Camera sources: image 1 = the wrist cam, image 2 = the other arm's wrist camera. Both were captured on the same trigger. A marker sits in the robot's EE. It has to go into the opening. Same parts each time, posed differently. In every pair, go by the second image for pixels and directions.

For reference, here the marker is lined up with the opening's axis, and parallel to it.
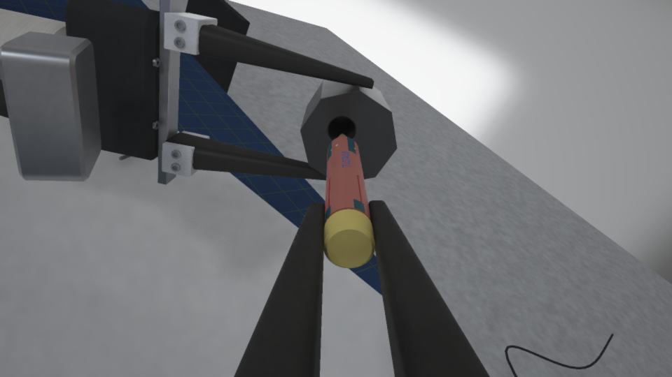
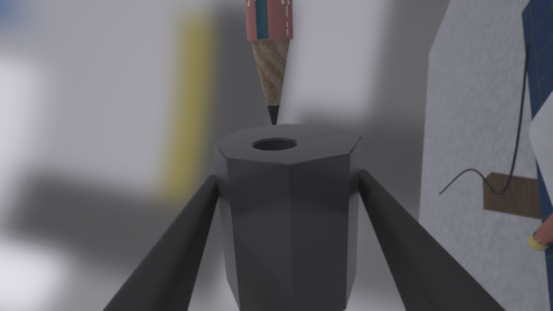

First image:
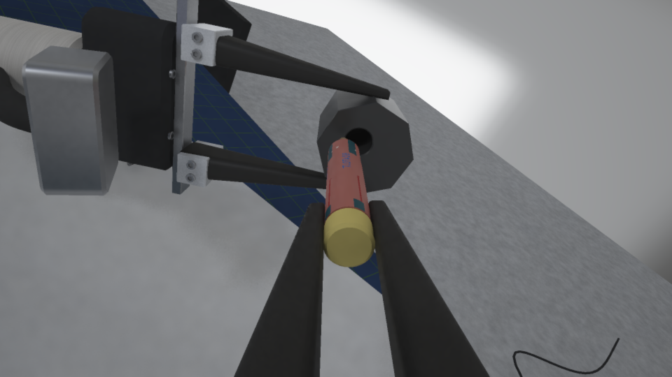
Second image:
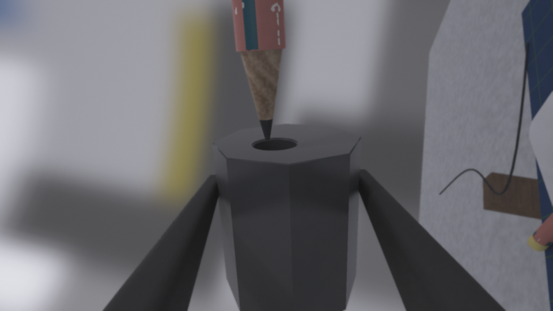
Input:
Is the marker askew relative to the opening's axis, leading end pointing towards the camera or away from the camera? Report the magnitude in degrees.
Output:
0°
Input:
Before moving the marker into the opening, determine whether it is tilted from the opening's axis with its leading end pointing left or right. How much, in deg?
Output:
1° right
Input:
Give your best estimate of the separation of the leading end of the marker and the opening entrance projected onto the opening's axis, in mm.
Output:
3.8

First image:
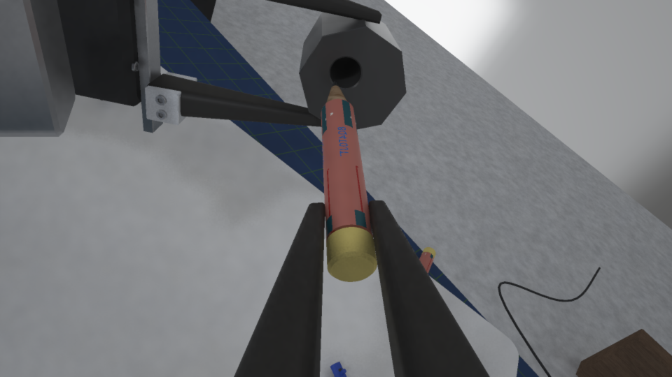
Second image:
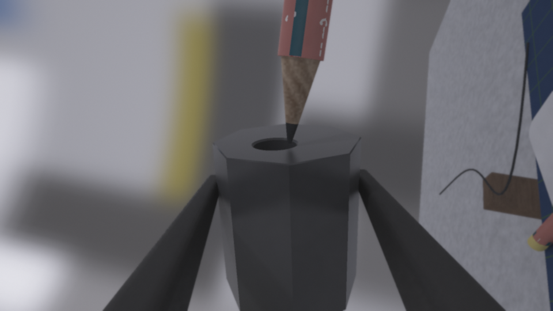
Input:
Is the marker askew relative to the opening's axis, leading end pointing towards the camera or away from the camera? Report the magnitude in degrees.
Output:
3° towards
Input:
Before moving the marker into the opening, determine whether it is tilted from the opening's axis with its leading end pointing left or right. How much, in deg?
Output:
9° left
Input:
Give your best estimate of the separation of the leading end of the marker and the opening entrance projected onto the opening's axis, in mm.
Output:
1.3

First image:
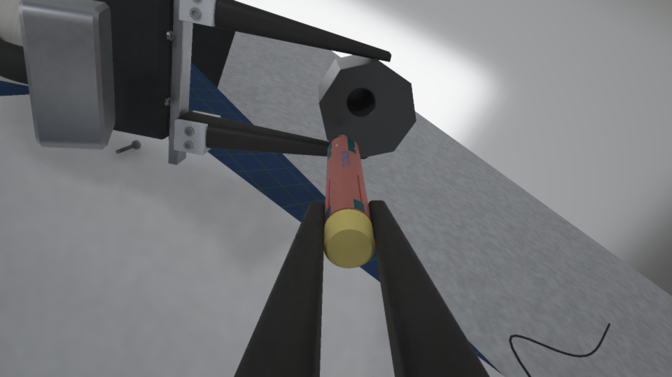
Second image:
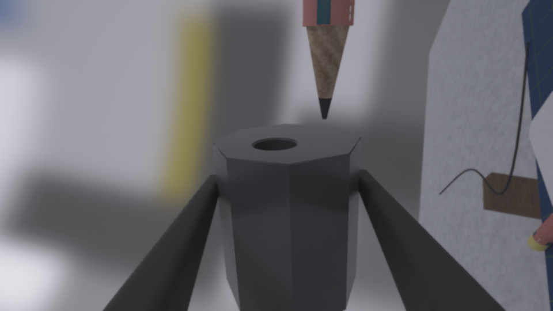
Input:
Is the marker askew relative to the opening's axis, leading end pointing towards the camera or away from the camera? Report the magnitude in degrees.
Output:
2° away
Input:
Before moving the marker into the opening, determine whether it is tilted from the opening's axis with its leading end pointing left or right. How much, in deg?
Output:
2° left
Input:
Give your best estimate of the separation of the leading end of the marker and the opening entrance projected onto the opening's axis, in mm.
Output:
9.4

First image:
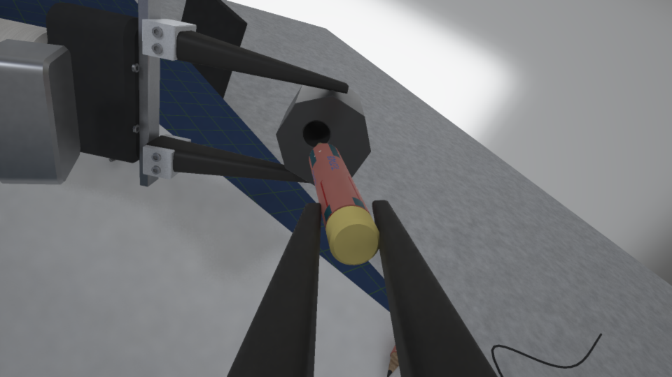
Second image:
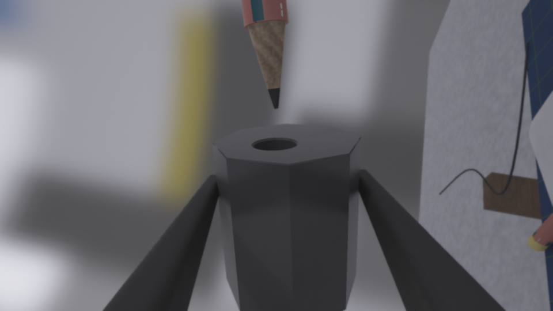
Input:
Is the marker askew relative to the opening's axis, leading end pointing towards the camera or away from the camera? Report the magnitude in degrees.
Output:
7° towards
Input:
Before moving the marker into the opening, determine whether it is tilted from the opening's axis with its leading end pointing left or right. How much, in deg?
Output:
4° right
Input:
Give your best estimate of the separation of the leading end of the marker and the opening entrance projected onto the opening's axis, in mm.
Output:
11.4

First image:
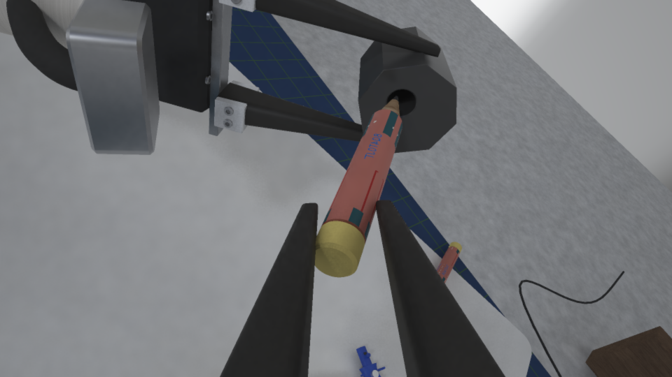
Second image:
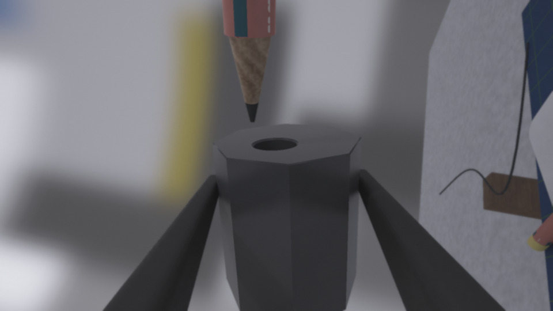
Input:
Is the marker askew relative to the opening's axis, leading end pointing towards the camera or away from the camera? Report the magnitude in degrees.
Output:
12° away
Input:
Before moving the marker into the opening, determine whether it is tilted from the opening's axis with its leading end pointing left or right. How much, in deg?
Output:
2° left
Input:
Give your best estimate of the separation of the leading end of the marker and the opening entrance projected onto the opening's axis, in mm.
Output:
8.9
